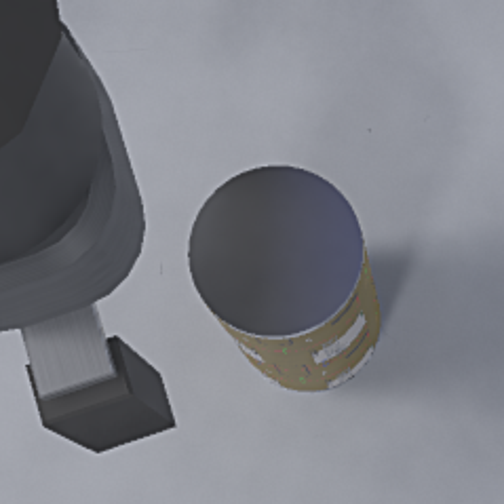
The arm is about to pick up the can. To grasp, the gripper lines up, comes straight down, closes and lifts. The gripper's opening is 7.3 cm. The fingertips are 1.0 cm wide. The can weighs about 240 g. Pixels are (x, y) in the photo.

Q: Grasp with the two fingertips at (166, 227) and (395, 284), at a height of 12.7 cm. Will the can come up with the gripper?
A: Yes.
